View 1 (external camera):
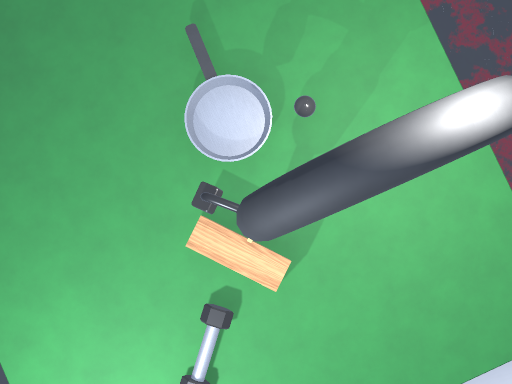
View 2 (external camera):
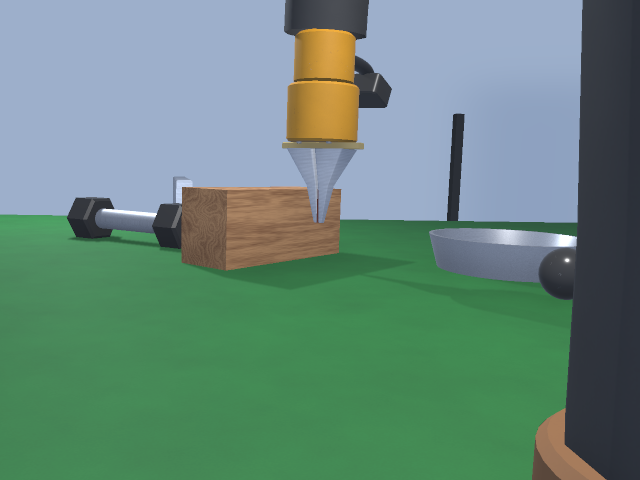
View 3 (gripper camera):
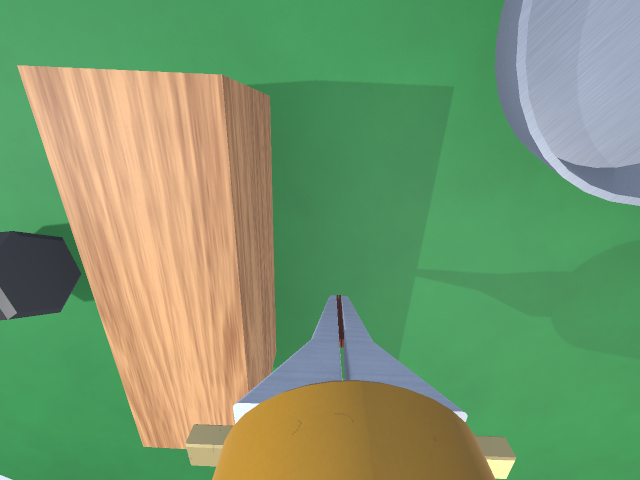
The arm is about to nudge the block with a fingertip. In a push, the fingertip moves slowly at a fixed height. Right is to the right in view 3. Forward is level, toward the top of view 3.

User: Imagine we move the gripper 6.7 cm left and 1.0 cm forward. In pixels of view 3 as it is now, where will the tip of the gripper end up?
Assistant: [208, 279]

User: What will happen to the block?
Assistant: It slides along with almost no turn.
